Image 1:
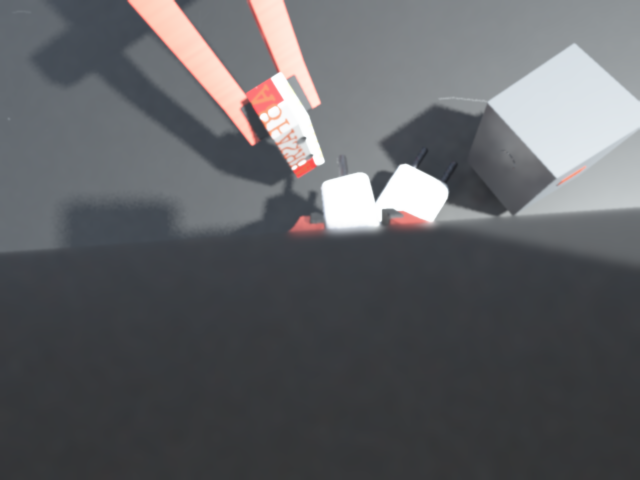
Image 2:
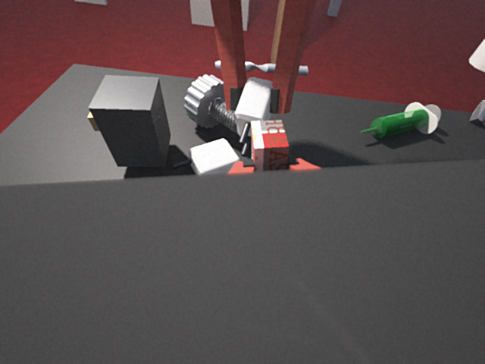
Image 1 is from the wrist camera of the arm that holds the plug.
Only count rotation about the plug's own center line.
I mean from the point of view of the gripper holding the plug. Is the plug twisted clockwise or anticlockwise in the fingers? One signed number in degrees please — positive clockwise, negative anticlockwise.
-15

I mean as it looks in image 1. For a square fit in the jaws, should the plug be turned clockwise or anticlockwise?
clockwise

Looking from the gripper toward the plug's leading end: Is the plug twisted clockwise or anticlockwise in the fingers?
anticlockwise
